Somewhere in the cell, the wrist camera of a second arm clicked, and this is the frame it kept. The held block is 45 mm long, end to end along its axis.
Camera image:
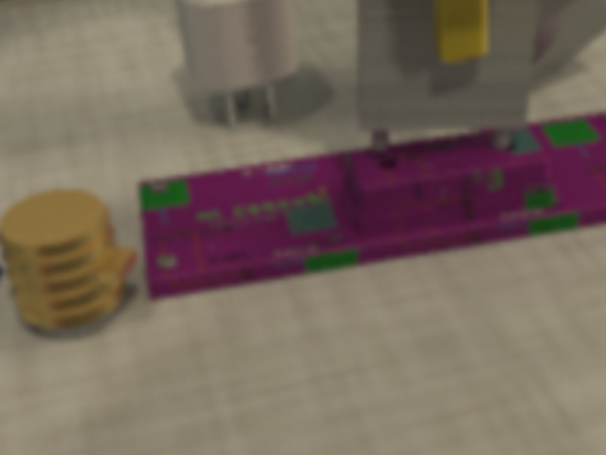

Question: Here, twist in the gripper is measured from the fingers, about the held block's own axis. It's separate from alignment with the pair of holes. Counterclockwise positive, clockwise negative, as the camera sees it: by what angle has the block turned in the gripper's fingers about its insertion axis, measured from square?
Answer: -10°
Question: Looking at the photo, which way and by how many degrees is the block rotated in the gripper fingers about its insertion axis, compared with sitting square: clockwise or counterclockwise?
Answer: clockwise, 10°
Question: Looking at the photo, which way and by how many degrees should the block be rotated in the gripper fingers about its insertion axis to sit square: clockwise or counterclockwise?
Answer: counterclockwise, 10°
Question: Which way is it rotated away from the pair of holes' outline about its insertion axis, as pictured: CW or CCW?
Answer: CW
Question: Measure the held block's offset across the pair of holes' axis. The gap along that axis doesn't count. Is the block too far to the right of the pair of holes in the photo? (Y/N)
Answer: N
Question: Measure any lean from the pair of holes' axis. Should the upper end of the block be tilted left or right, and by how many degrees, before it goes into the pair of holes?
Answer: Left, 3 degrees
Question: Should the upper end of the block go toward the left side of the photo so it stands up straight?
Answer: Yes
